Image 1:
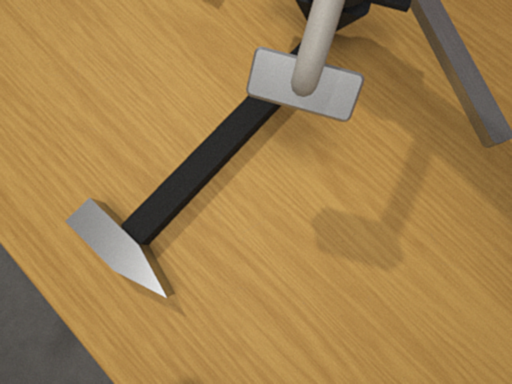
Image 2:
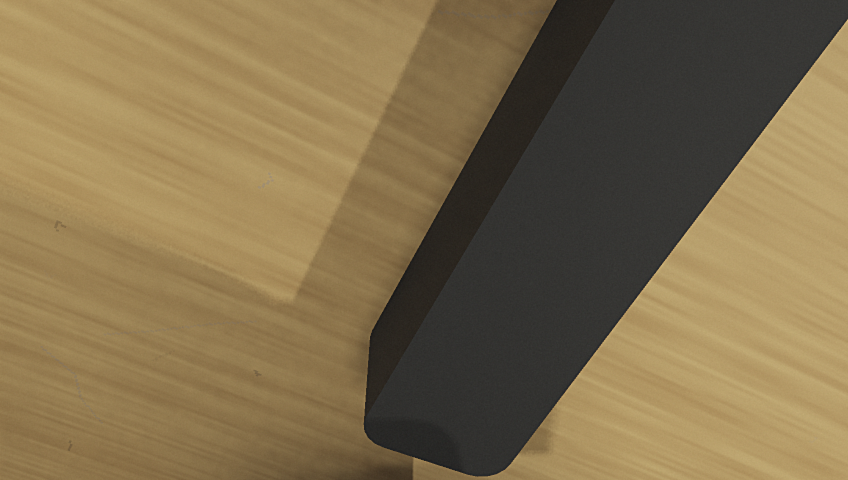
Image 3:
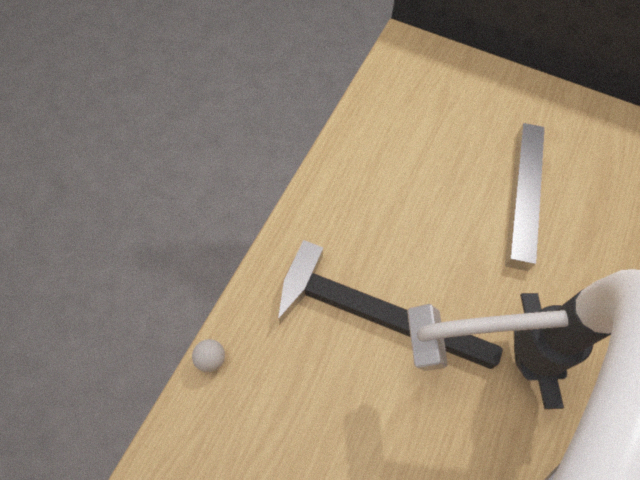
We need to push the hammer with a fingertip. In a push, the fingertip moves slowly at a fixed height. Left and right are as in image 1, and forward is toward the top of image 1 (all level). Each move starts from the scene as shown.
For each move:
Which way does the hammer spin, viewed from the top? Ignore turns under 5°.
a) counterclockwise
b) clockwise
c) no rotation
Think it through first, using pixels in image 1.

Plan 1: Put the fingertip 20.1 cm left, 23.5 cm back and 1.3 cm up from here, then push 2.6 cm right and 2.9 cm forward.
Center of mass: (134, 229)
Path: (81, 281) to (118, 243)
Looking along the push, its line passes 0.1 cm right of the center of mass.
That leaves almost no lever to turn it.
Answer: c

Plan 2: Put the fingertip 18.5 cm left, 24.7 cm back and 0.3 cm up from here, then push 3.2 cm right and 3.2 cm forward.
Center of mass: (134, 229)
Path: (106, 295) to (149, 254)
Looking along the push, its line passes 2.3 cm right of the center of mass.
Pushing on the right turns it counterclockwise.
Answer: a

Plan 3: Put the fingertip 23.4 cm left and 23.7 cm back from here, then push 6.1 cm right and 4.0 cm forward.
Center of mass: (134, 229)
Path: (50, 282) to (128, 233)
Looking along the push, its line passes 0.1 cm left of the center of mass.
That leaves almost no lever to turn it.
Answer: c
